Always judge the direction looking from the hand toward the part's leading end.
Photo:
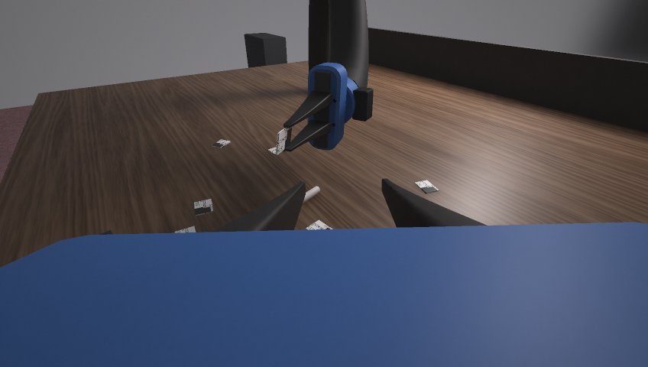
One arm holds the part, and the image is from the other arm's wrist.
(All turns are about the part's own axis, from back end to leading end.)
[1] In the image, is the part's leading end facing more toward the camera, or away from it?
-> toward
